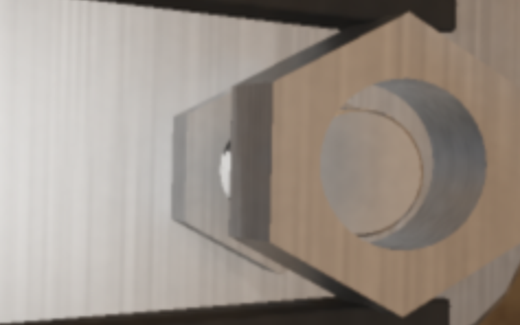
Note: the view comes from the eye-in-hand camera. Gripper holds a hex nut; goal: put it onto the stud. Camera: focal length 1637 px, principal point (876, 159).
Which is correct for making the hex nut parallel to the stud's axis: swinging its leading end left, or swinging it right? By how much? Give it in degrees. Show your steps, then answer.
Leading end at (355, 163)
10 mm back along its center line: (431, 165)
If it were straight, that would be at (408, 164)
The difference has a component of 23.6 px right
At about 21.34 px/mm, that's 23.6 / 21.34 = 1.1 mm
Its rear end leans asin(1.1 / 10) = 6° that way, so its leading end points left
Answer: 6 degrees right

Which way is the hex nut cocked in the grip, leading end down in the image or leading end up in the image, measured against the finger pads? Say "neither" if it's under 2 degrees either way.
neither

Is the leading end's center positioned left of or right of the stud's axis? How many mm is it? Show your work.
Leading end at (355, 163), stud at (359, 172)
Gap along the axis ≈ 12.3 mm
Pushed straight on, it lands at (304, 162)
Its miss has a component of 55.8 px left
Scale that way ≈ 17.48 px/mm
Offset = 55.8 / 17.48 = 3.2 mm
Answer: 3.2 mm left

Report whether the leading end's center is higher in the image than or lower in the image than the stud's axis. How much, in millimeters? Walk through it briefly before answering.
Leading end at (355, 163), stud at (359, 172)
Gap along the axis ≈ 12.3 mm
Pushed straight on, it lands at (304, 162)
Its miss has a component of 10.6 px up in the image
Scale that way ≈ 17.02 px/mm
Offset = 10.6 / 17.02 = 0.6 mm
Answer: 0.6 mm higher

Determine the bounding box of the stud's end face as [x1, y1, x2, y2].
[293, 108, 423, 236]

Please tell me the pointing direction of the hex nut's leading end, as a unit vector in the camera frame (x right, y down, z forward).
[-0.61, -0.01, 0.79]

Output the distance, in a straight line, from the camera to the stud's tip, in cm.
10.2 cm
